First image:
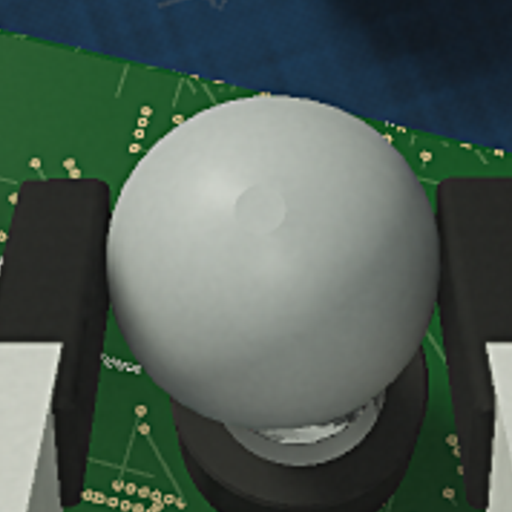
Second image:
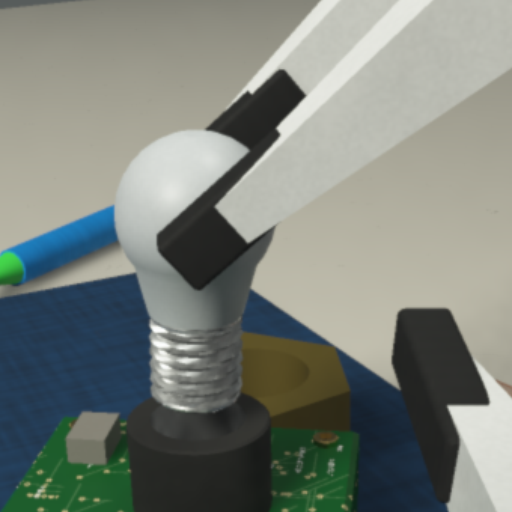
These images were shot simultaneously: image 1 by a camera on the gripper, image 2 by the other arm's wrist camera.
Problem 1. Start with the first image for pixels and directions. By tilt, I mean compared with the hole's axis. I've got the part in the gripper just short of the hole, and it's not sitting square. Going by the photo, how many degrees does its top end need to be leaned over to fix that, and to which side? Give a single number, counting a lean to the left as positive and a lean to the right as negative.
-3.9°

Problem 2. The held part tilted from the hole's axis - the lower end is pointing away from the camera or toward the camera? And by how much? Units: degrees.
2.3 degrees away

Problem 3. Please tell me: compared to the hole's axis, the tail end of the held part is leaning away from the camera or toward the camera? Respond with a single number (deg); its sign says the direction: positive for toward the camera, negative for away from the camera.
2.3
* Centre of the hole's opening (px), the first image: [298, 380]
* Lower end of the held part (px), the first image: [297, 365]
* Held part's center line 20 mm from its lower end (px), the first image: [281, 298]
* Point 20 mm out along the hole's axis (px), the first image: [302, 308]
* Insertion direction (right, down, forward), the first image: [0.04, 0.32, 0.95]
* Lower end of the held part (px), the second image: [196, 392]
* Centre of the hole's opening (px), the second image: [197, 417]
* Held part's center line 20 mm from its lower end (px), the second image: [195, 270]
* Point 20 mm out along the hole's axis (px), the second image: [191, 295]
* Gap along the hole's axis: 4.4 mm
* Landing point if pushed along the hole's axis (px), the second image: [197, 417]
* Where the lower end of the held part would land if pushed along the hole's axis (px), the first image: [296, 379]

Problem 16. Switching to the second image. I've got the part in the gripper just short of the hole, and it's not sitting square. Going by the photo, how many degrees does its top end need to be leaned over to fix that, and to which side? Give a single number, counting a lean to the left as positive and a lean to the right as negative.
2.3°

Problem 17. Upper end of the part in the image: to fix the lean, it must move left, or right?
left
